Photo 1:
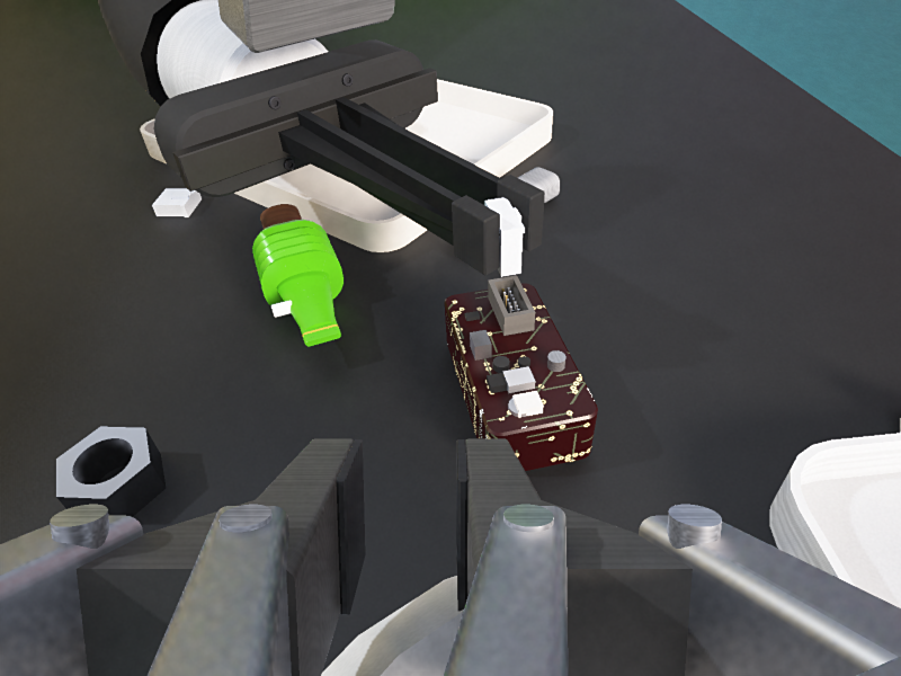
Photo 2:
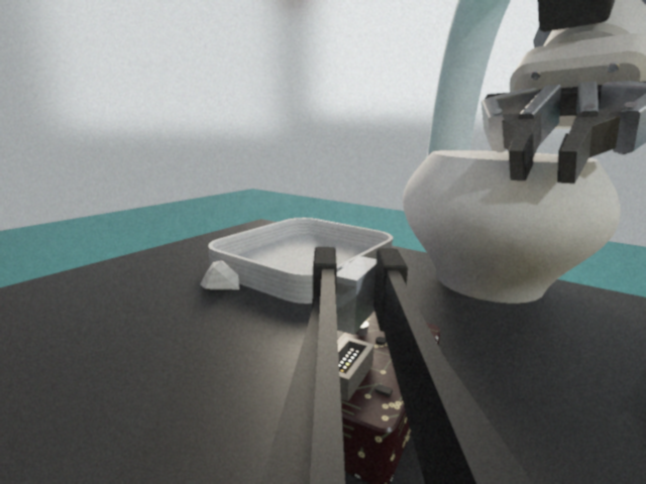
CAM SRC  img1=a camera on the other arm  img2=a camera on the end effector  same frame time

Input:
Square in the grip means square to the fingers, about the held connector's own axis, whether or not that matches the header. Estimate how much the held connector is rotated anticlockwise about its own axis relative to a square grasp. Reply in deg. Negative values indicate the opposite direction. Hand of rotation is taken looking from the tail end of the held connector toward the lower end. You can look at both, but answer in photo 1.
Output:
-27

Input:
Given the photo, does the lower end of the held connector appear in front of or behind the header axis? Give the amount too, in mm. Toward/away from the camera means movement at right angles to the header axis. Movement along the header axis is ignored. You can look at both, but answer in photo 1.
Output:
0 mm

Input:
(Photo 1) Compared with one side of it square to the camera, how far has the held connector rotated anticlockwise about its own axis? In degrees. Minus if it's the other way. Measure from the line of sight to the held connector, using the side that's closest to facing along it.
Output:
17

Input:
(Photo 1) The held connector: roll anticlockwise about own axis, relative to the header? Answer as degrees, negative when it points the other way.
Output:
1
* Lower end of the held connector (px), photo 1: [503, 260]
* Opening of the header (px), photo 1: [510, 295]
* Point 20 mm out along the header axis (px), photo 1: [512, 246]
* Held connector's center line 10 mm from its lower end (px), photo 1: [503, 234]
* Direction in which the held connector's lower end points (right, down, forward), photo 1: [0.04, 0.74, 0.67]
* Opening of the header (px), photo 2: [347, 355]
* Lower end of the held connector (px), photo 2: [355, 320]
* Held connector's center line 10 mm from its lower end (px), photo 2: [356, 290]
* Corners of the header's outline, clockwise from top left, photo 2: [348, 340], [367, 345], [345, 374], [325, 366]
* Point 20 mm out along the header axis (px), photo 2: [350, 299]
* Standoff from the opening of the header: 14 mm
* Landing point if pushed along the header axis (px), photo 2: [353, 360]
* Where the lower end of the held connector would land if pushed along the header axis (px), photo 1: [502, 294]
